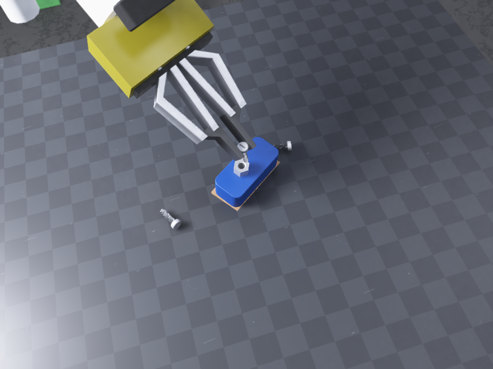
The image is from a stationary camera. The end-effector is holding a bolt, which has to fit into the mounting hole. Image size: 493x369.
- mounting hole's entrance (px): (241, 165)
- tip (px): (245, 160)
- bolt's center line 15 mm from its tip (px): (243, 152)
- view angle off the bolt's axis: 32 degrees
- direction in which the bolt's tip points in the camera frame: [0.12, 0.47, 0.88]
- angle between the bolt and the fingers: 55 degrees
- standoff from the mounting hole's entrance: 17.8 mm
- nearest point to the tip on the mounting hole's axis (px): (242, 157)
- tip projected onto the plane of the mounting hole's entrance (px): (244, 168)

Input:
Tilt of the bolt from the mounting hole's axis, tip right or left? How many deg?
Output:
10 degrees right

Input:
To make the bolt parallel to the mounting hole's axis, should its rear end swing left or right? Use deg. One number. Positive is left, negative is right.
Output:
-10

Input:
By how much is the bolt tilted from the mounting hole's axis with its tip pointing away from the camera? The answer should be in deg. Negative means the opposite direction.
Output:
-1

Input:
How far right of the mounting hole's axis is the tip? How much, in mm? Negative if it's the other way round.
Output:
3.9

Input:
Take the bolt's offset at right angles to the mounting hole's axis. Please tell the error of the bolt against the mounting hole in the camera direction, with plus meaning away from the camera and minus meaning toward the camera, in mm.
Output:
-3.2 mm

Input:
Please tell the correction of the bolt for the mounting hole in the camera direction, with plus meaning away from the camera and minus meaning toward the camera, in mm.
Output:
+3.2 mm
